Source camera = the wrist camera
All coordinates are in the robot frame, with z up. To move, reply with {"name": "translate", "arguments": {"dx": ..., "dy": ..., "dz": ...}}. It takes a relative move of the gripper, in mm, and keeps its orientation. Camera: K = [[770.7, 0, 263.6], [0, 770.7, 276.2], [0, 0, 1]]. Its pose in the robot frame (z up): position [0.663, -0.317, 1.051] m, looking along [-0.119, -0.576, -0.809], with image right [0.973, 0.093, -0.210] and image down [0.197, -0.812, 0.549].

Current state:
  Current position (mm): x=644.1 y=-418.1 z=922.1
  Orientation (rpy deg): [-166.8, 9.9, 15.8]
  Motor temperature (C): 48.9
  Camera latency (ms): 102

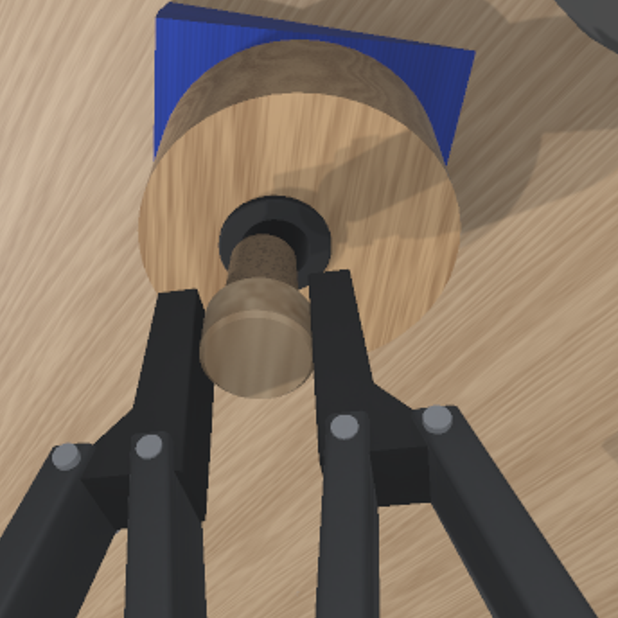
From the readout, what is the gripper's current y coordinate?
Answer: -418.1
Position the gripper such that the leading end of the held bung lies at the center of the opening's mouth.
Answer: {"name": "translate", "arguments": {"dx": 1.2, "dy": -1.7, "dz": -8.7}}
